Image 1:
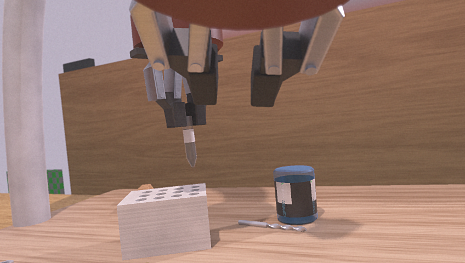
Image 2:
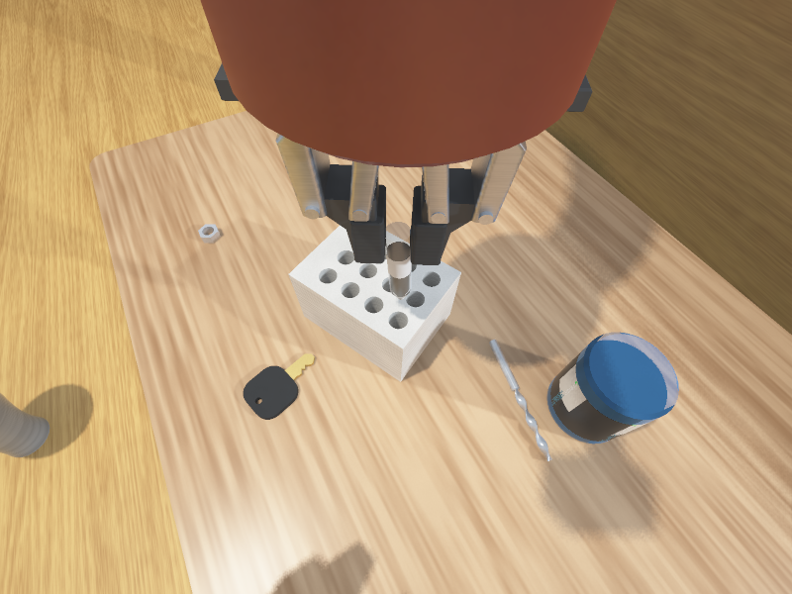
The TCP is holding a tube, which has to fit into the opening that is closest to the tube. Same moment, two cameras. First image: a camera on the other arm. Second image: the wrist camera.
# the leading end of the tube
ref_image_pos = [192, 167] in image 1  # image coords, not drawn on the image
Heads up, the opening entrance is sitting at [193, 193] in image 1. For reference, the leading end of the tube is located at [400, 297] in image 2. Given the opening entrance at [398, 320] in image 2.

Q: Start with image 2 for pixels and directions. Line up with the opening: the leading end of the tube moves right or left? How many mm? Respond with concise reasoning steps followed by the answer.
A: Lower end at [400, 297], opening at [398, 320]
Gap along the axis ≈ 25.2 mm
Pushed straight in, it lands at [399, 322]
Its miss has a component of 1.4 px right
Scale that way ≈ 1.9 px/mm
Offset = 1.4 / 1.9 = 0.7 mm
Answer: left, 0.7 mm

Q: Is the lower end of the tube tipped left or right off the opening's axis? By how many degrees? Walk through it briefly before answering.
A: Lower end at [400, 297]
30 mm back along its center line: [399, 260]
If it were straight, that would be at [402, 258]
The difference has a component of 3.7 px left
At about 2.46 px/mm, that's 3.7 / 2.46 = 1.5 mm
Its tail end leans asin(1.5 / 30) = 3° that way, so its lower end points right
Answer: right, 3°

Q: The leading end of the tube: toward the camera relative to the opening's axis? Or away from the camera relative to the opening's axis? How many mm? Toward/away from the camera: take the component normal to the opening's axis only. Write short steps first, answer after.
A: Image 2: lower end at [400, 297], opening at [398, 320]
Image 1: lower end at [192, 167], opening at [193, 193]
Let g be the gap along the axis, d the offset away from image 2's camera, and s the offset to the right in image 2
s ≈ 0.7 mm
In image 2 it looks 10.7 mm out along the axis: 0.48 g + 0.88 d = 10.7
In image 1 it looks 24.4 mm out along the axis: 0.98 g + 0.19 d + 0.11 s = 24.4
Solving: g = 25.1 mm, d = -1.5 mm
Answer: toward, 1.5 mm
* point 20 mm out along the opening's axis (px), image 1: [191, 172]
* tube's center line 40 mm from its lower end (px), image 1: [187, 124]
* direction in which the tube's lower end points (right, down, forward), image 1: [0.12, 0.99, 0.08]
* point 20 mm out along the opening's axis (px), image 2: [399, 300]
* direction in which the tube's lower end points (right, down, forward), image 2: [0.04, 0.51, 0.86]
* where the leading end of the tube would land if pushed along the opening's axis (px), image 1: [195, 193]

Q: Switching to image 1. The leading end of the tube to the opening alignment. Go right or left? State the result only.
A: left
